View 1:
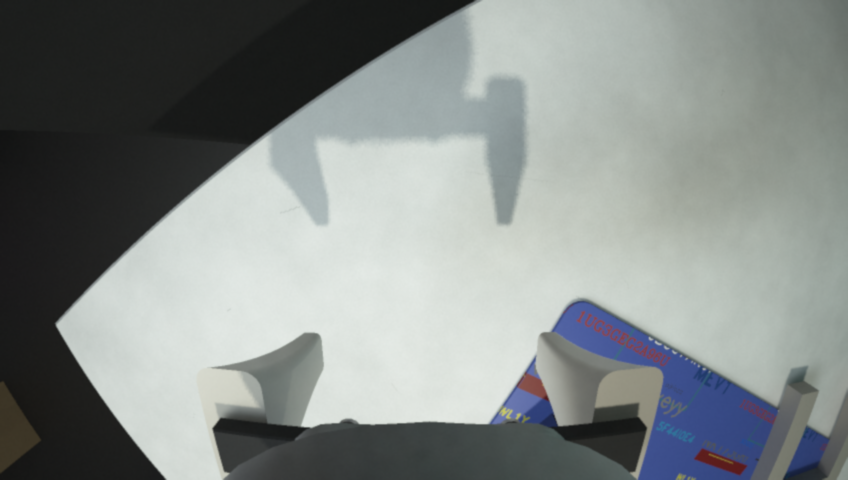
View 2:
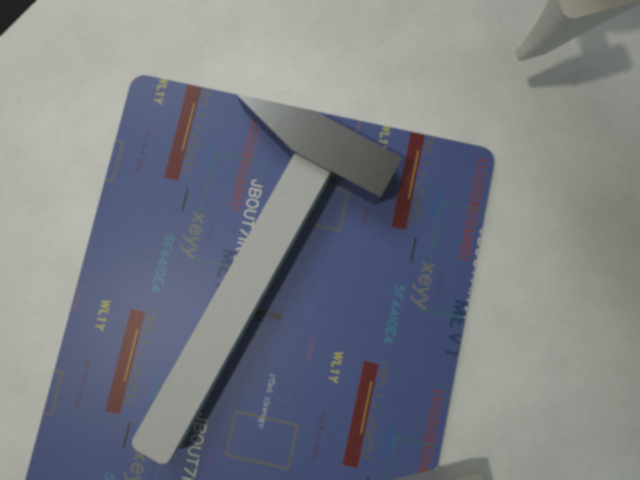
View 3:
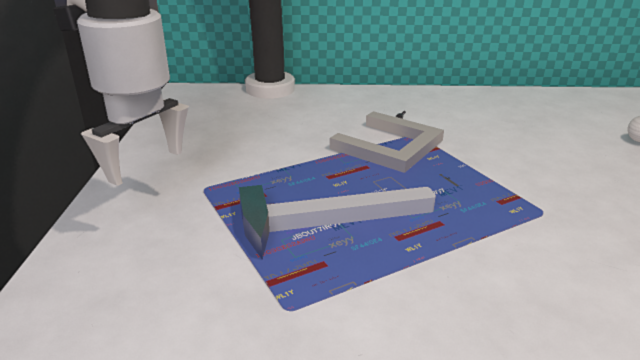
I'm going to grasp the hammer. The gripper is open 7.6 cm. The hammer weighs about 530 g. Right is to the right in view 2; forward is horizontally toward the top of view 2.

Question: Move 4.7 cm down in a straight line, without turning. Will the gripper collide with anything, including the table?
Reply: No
